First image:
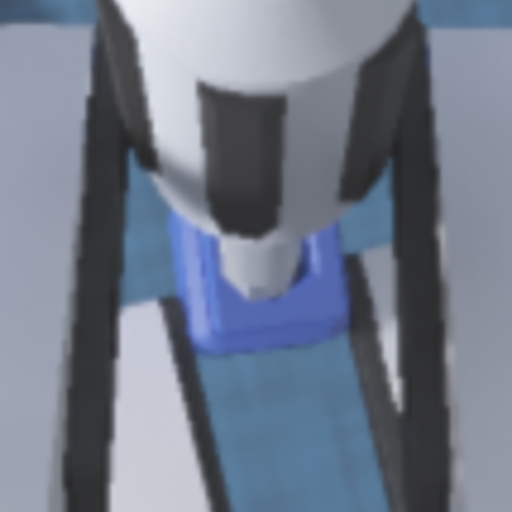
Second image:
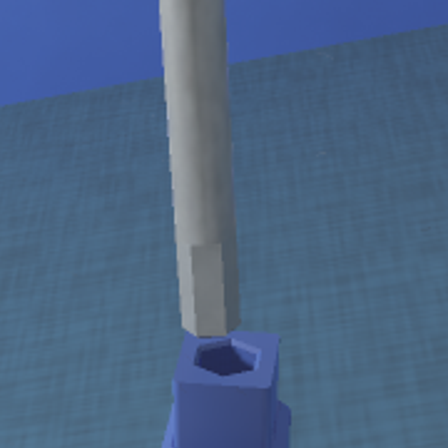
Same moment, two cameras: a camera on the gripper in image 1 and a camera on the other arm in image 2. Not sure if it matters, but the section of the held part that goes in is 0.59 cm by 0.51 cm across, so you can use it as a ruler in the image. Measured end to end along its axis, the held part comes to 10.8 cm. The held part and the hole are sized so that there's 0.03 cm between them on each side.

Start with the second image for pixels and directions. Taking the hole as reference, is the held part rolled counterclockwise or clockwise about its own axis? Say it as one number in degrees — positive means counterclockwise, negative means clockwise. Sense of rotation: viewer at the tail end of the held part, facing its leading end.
-23
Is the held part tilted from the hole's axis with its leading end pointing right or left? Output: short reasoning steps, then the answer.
Leading end at [211, 328]
30 mm back along its center line: [193, 24]
If it were straight, that would be at [212, 33]
The difference has a component of 19.6 px left
At about 11.13 px/mm, that's 19.6 / 11.13 = 1.8 mm
Its tail end leans asin(1.8 / 30) = 3° that way, so its leading end points right
=> Right
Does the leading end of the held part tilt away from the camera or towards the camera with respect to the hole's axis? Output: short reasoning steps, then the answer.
Leading end at [211, 328]
30 mm back along its center line: [193, 24]
If it were straight, that would be at [212, 33]
The difference has a component of 11.9 px away from the camera
At about 3.96 px/mm, that's 11.9 / 3.96 = 3.0 mm
Its tail end leans asin(3.0 / 30) = 6° that way, so its leading end points towards the camera
=> Towards
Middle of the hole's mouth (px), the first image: [274, 255]
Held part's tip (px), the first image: [260, 266]
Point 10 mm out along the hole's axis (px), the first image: [286, 247]
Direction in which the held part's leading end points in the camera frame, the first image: [0.04, 0.18, 0.98]
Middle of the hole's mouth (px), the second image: [227, 357]
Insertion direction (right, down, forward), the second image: [-0.01, 0.79, 0.61]
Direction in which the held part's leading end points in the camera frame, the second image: [0.05, 0.85, 0.53]
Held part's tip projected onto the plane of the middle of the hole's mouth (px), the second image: [211, 360]
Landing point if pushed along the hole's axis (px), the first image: [256, 268]
